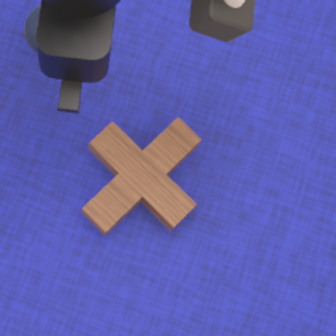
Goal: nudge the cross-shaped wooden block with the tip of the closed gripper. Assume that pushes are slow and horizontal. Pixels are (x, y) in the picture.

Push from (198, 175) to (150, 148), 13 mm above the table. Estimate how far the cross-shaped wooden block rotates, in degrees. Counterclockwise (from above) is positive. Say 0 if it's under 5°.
28
